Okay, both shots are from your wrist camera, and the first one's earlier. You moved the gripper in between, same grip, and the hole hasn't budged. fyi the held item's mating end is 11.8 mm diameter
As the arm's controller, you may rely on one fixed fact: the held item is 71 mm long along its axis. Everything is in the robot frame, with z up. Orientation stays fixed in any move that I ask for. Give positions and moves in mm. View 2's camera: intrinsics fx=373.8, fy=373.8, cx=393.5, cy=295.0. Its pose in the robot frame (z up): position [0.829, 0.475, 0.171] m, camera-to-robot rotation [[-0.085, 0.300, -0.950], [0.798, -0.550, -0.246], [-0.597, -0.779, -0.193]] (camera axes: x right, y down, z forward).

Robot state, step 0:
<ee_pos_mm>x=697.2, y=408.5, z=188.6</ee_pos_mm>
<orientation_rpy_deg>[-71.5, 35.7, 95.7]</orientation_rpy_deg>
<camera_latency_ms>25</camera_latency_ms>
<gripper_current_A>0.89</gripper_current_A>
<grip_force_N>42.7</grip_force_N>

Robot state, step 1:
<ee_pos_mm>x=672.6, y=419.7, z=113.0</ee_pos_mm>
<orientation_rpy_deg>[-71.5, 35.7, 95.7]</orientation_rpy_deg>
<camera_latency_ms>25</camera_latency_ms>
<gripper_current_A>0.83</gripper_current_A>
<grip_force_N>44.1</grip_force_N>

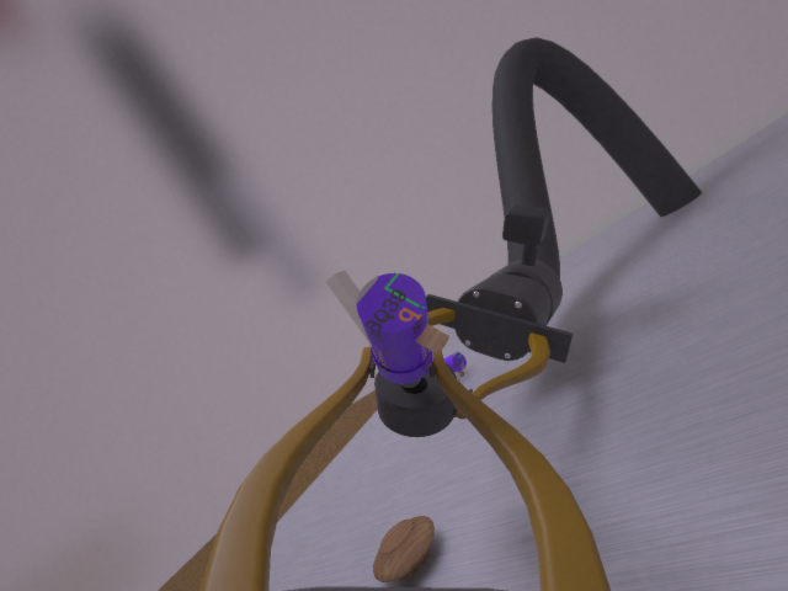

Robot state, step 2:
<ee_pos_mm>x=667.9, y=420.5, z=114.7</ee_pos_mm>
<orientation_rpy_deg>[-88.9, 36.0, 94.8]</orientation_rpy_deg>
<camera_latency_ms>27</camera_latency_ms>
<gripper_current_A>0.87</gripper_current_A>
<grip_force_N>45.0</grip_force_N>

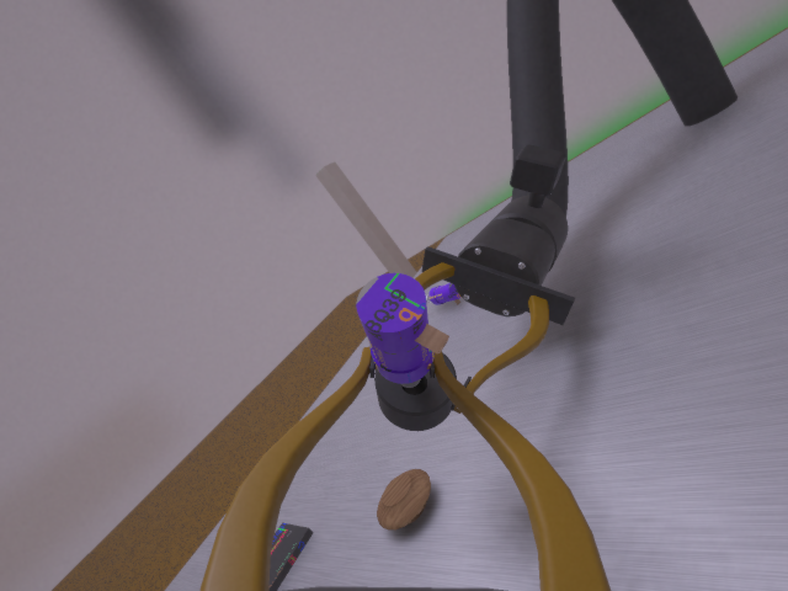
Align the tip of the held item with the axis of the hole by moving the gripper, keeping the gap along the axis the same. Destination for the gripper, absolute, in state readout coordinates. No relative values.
x=668.9, y=422.1, z=112.8
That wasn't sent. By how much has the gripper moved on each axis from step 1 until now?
x=-4.7, y=0.8, z=1.7
